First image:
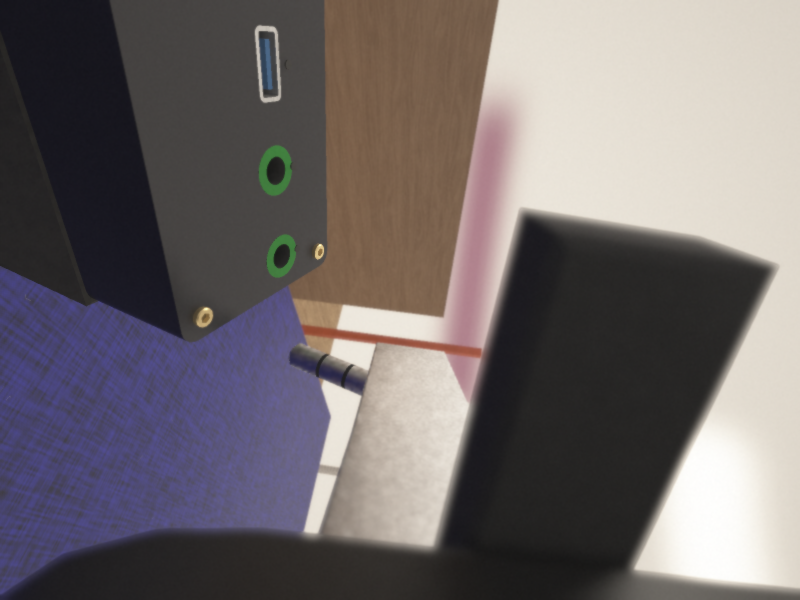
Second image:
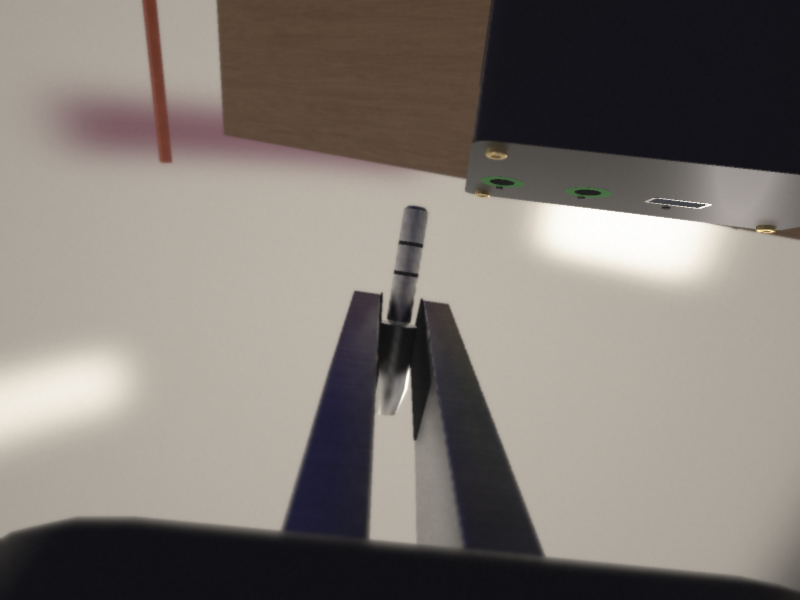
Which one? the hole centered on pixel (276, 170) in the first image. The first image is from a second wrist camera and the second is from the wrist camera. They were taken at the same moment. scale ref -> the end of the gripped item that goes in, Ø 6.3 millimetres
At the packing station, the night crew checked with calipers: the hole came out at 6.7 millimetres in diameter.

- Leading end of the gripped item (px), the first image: [294, 353]
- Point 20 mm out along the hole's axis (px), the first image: [346, 187]
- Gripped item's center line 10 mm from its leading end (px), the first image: [326, 367]
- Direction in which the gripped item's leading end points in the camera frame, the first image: [-0.89, -0.30, 0.35]
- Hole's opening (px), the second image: [587, 192]
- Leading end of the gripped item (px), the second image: [416, 207]
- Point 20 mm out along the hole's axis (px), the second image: [575, 267]
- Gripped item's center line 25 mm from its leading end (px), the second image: [401, 304]
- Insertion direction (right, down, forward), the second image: [0.14, -0.99, -0.05]
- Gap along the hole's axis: 11.2 mm
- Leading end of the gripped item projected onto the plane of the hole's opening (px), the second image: [423, 162]
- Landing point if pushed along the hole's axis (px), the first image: [260, 339]
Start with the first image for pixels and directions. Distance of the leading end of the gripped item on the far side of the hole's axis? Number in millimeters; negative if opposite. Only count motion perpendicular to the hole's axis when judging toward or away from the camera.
15.2
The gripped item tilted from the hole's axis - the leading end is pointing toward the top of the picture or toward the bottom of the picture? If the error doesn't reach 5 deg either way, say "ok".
ok
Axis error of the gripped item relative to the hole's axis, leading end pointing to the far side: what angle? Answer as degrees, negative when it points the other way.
-1
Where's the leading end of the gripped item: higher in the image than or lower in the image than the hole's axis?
Lower
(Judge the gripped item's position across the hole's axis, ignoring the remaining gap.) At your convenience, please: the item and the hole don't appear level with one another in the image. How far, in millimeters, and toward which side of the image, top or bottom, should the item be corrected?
Toward the top, 41.7 mm
